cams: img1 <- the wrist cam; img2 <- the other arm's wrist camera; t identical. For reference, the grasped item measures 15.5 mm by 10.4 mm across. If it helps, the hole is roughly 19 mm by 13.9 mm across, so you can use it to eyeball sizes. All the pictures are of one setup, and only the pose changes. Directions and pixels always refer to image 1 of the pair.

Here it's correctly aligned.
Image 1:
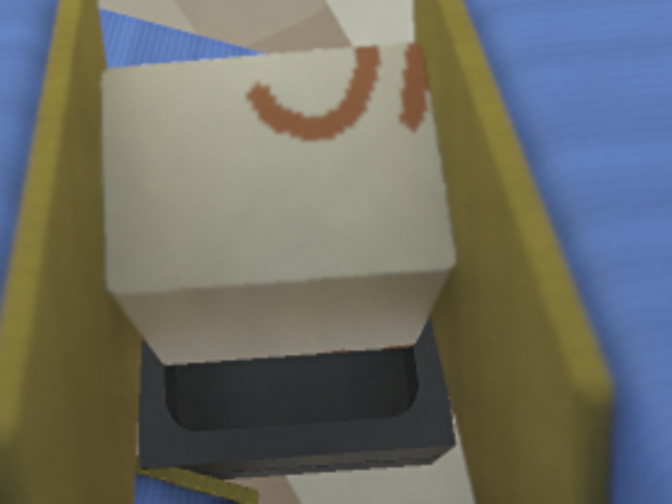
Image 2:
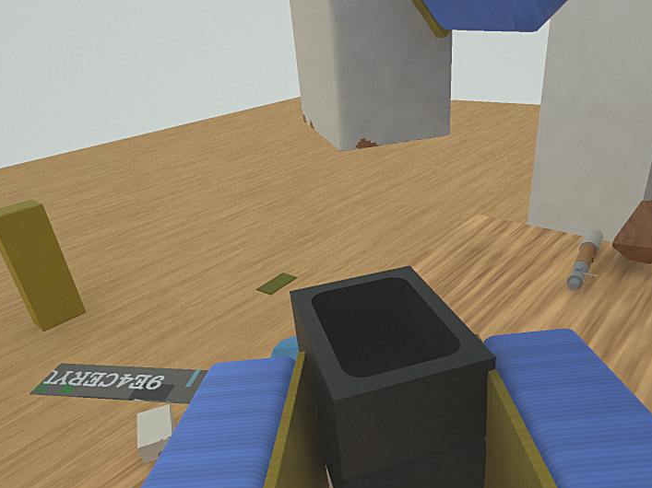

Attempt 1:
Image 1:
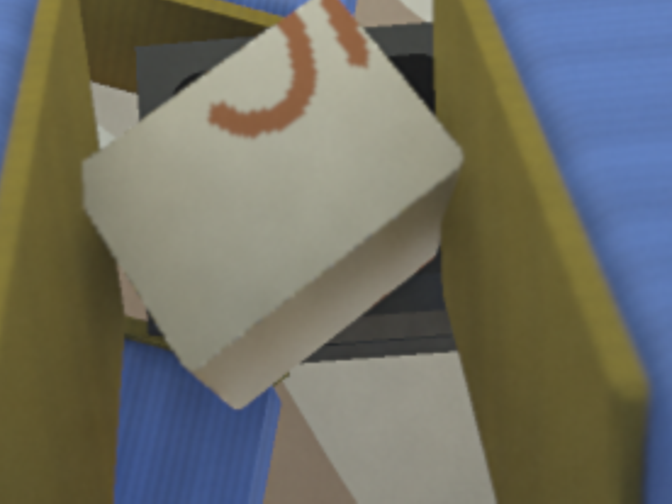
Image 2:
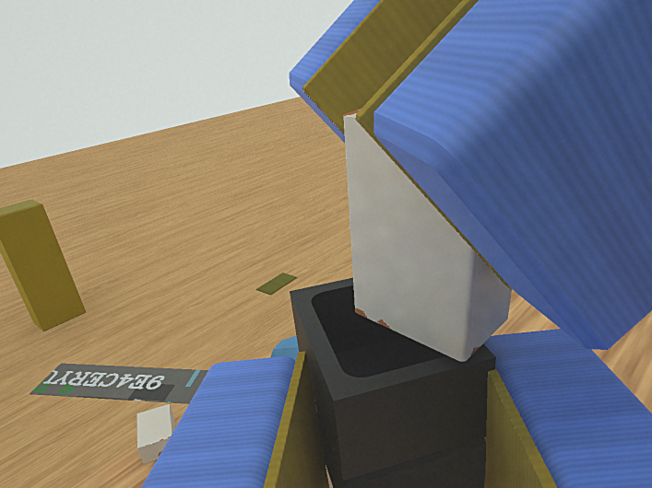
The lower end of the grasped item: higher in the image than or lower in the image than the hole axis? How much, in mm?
lower, 5.7 mm
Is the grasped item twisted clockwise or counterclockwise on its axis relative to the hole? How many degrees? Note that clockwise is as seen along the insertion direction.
counterclockwise, 30.9°
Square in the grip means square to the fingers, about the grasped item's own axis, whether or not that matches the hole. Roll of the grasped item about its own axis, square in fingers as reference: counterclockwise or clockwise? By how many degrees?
counterclockwise, 30.9°
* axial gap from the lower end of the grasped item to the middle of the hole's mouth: 0.9 mm

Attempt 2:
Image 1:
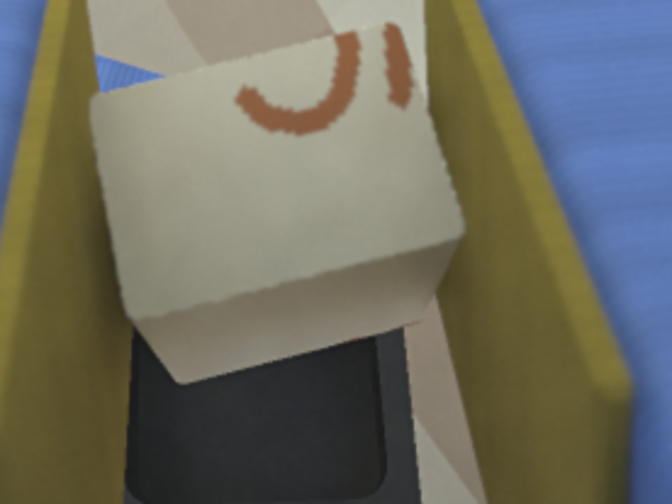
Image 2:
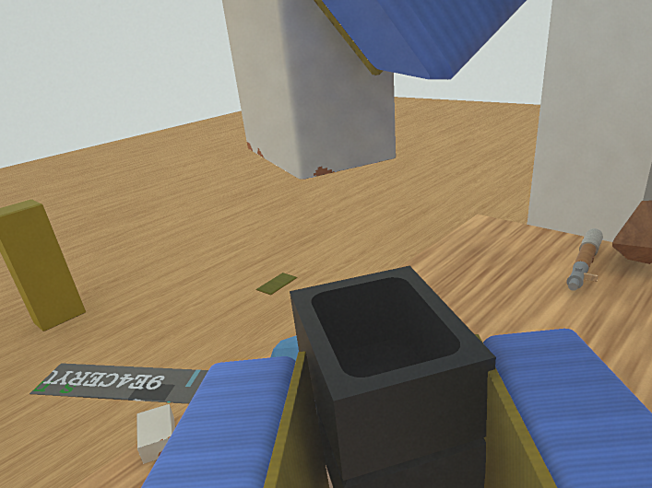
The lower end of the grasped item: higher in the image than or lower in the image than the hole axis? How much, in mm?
higher, 5.1 mm
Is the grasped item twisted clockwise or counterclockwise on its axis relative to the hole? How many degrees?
counterclockwise, 11.5°
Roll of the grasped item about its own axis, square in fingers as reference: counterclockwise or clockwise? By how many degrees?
counterclockwise, 9.4°
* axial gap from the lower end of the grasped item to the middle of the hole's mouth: 20.8 mm

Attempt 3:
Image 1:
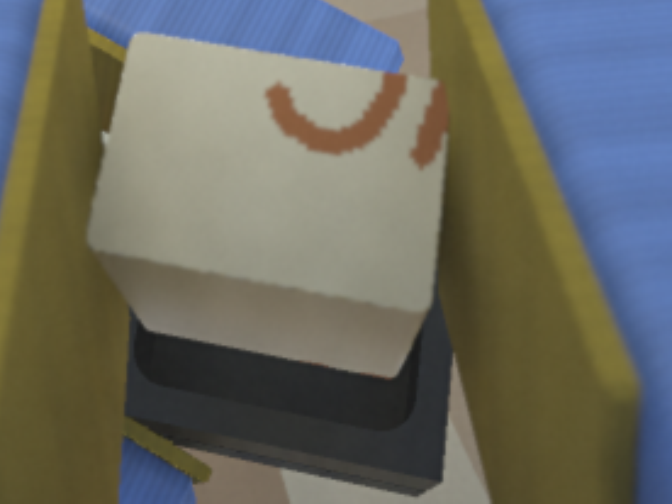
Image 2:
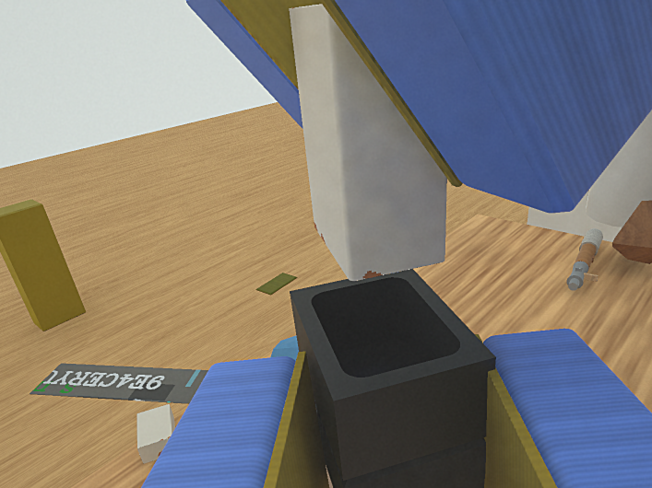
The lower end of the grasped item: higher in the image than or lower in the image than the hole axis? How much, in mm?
higher, 0.2 mm
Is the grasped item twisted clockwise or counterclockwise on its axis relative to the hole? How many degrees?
0.0°
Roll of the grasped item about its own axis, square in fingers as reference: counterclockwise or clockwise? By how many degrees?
clockwise, 14.5°
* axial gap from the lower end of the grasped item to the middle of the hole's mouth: 10.6 mm
